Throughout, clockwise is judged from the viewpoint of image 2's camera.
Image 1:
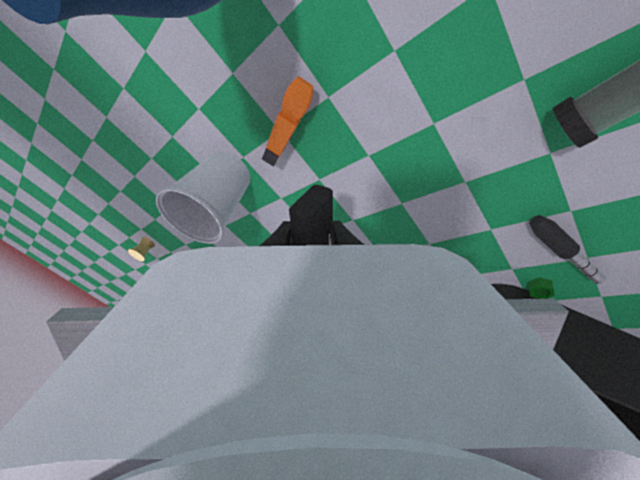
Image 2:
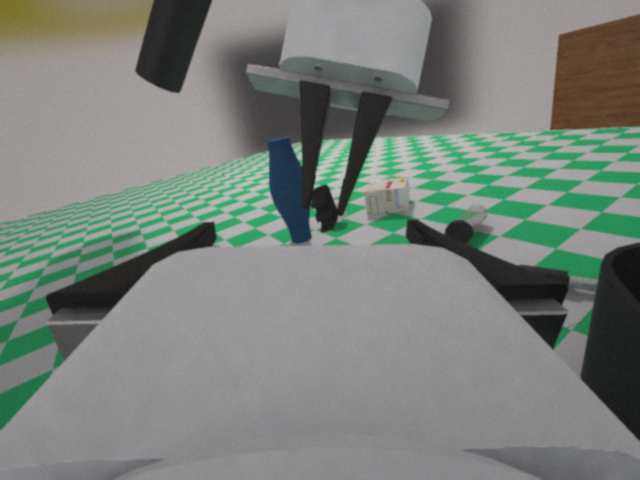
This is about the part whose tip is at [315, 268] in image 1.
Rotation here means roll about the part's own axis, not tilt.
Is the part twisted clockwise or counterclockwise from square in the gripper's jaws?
counterclockwise
